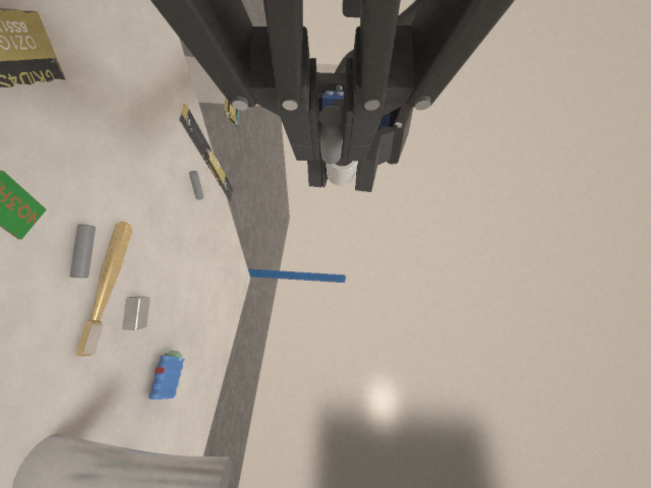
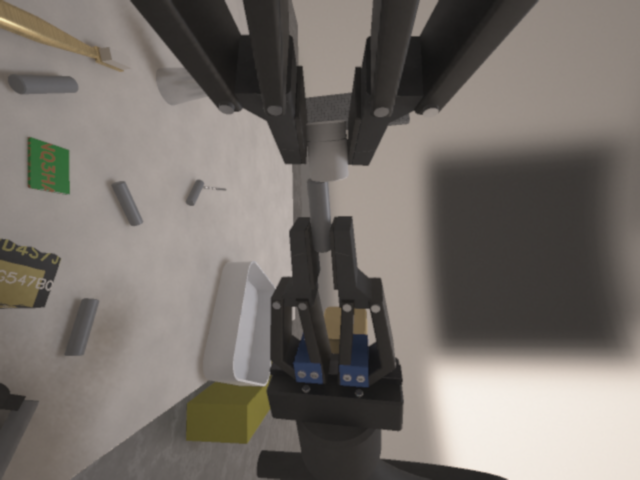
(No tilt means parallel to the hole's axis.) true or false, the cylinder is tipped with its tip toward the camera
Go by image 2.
true

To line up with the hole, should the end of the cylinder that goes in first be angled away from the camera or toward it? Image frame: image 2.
away

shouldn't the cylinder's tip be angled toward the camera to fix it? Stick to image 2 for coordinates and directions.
no

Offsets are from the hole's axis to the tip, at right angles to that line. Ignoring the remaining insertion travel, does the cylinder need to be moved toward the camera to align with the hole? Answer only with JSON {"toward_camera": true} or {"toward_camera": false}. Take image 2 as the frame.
{"toward_camera": true}

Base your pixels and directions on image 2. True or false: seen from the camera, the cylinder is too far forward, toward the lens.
False

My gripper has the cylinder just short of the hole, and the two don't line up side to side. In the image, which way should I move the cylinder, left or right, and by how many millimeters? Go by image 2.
Right, 5.9 mm

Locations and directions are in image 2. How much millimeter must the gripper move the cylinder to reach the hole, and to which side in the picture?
5.9 mm to the right

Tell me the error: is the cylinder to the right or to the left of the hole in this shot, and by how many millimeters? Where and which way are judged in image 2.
To the left, 5.9 millimeters
